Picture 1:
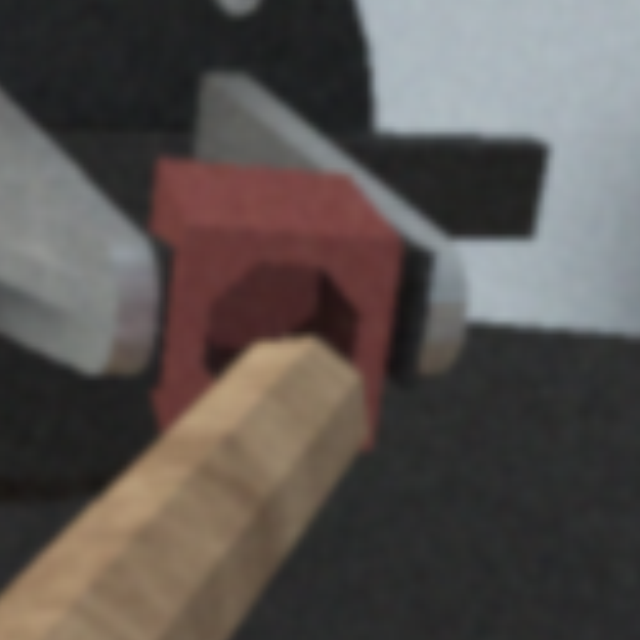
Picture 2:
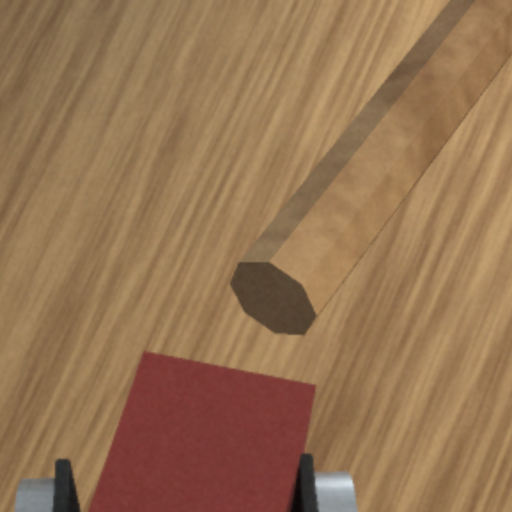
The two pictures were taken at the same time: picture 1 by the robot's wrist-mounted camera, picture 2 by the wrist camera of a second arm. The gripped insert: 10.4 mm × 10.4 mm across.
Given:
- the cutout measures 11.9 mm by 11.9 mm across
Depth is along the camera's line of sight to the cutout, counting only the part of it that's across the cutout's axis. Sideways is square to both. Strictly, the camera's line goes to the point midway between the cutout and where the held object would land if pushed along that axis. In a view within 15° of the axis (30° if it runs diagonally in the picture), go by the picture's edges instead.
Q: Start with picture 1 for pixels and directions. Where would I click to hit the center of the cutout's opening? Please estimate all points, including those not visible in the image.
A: [281, 339]
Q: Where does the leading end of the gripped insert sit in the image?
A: [293, 412]
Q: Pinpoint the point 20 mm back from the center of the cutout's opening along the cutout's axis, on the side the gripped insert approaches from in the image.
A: [316, 409]
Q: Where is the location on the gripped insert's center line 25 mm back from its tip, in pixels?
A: [218, 503]
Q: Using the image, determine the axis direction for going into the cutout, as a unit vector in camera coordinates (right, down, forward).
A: [-0.02, -0.44, 0.90]
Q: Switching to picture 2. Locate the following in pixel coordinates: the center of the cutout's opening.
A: [226, 417]
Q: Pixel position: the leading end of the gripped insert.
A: [272, 299]
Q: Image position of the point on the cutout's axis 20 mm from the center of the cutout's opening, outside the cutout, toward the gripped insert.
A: [268, 272]
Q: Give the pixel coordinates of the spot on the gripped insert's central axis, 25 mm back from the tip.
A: [378, 161]
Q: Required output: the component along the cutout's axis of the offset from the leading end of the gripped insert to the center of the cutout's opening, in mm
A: 17.3
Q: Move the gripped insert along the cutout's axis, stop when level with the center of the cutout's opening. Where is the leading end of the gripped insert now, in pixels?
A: [236, 425]
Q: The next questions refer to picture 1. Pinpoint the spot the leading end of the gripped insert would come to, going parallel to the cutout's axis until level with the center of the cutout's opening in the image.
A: [265, 352]
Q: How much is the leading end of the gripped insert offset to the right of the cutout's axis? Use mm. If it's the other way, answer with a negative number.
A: -1.5
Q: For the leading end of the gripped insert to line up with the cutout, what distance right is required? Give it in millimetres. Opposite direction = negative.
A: 1.5
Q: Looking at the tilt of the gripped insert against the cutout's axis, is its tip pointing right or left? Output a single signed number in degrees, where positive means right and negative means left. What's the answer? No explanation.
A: 15
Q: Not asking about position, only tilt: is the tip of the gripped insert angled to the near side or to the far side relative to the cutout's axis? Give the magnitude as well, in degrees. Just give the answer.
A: 11° to the far side
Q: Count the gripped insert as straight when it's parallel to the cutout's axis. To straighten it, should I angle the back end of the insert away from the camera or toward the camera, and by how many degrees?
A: Away from the camera, 11 degrees
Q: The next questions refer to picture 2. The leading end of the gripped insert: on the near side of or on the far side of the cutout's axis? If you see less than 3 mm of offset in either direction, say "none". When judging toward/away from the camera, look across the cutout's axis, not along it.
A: none
